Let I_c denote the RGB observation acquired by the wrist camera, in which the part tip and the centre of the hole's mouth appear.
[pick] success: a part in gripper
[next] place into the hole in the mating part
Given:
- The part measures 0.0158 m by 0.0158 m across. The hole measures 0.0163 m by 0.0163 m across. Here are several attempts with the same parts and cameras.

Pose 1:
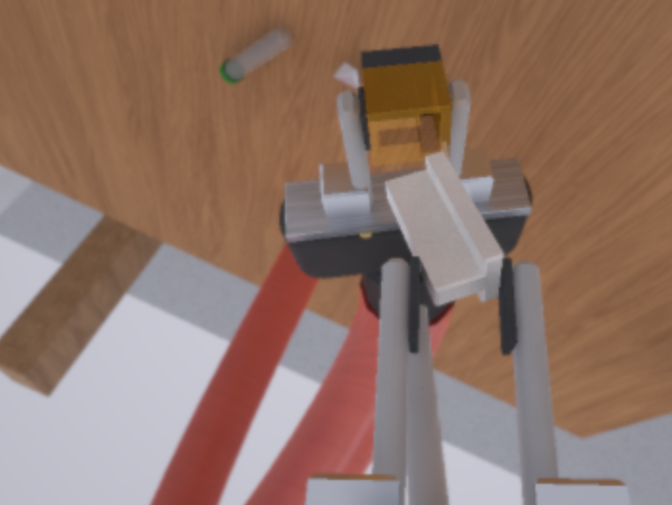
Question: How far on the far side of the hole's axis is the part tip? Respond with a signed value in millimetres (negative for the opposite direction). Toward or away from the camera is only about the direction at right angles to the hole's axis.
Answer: 2

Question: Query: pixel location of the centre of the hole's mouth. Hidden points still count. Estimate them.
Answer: (410, 138)

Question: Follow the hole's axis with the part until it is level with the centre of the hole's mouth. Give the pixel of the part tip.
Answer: (408, 144)

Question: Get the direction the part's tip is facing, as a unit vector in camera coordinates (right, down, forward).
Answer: [-0.34, -0.65, 0.68]

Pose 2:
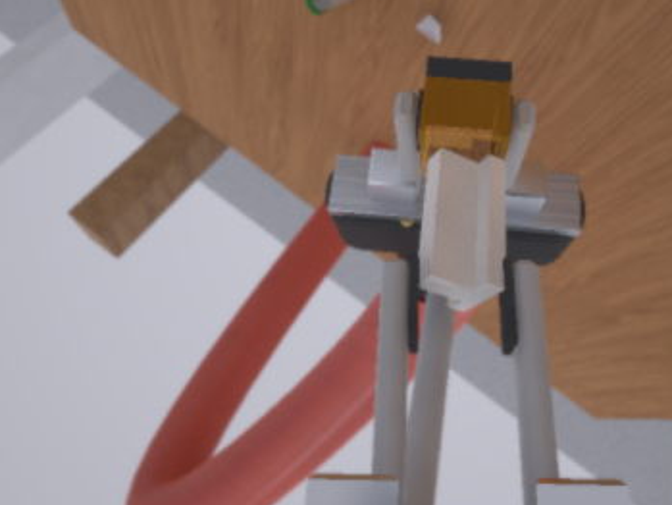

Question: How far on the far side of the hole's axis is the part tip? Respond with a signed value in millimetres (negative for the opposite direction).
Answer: 0

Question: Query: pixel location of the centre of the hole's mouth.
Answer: (461, 158)

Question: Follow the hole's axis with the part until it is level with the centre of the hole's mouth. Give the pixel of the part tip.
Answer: (461, 159)

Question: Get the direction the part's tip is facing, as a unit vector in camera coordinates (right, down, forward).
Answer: [0.09, -0.81, 0.58]

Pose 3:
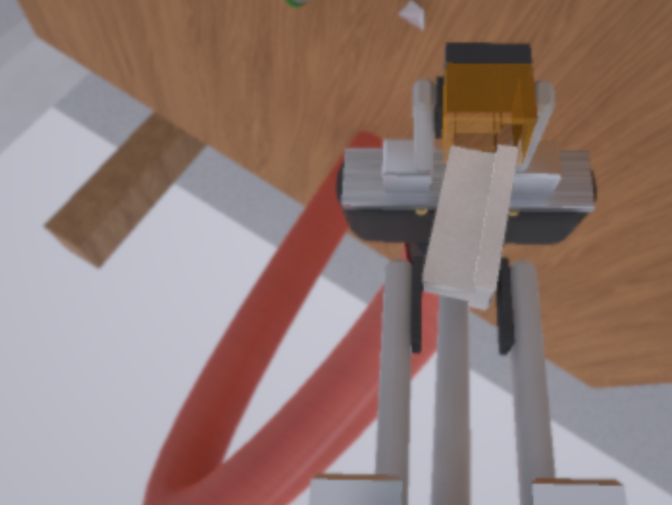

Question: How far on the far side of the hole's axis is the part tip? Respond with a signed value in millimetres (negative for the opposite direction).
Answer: -2

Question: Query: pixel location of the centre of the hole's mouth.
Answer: (487, 143)

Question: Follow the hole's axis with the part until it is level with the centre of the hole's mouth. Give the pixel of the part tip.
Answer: (481, 139)

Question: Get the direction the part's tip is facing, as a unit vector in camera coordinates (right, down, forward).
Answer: [0.21, -0.87, 0.44]

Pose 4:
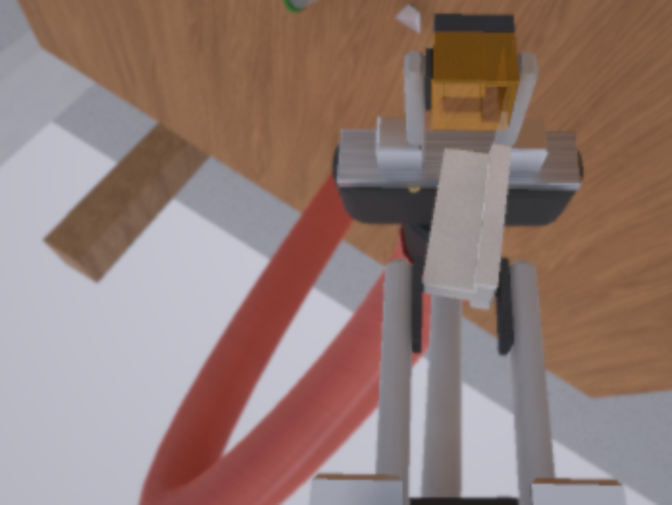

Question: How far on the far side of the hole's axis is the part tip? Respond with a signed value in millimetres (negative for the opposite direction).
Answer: -3

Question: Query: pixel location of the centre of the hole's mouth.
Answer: (473, 107)

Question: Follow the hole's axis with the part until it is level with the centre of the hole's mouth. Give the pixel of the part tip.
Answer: (473, 101)

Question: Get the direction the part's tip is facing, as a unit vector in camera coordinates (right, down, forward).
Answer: [0.17, -0.86, 0.49]

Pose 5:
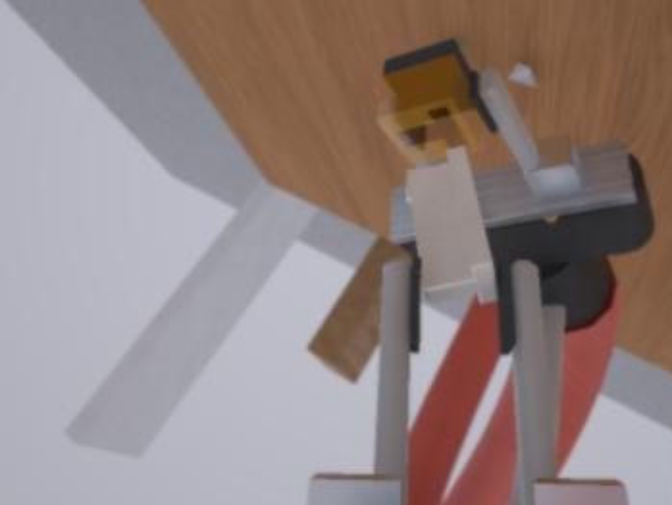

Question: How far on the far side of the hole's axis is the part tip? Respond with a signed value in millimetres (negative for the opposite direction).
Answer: 0

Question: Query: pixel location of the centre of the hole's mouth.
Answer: (429, 135)

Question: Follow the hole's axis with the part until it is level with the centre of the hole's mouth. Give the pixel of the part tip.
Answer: (441, 137)

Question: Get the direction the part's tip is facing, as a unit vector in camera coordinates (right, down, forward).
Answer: [-0.11, -0.73, 0.67]

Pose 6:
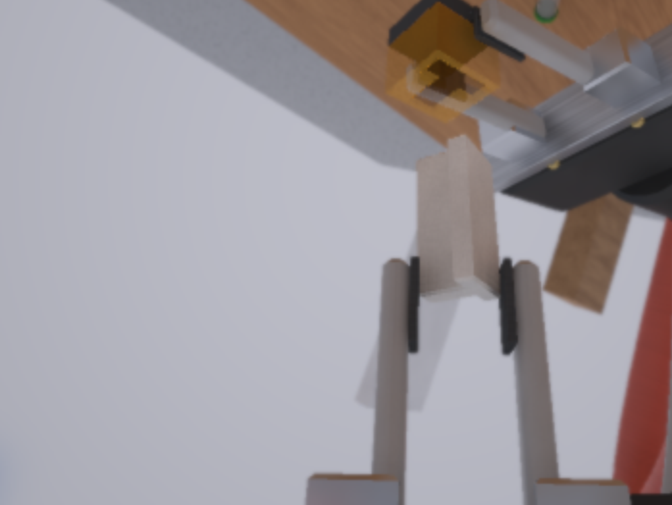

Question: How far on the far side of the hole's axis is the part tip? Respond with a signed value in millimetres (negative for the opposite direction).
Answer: 2

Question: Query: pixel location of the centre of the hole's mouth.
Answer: (442, 90)

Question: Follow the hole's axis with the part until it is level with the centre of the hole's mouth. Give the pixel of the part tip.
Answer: (449, 94)

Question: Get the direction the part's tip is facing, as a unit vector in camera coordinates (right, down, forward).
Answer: [-0.01, -0.87, 0.50]
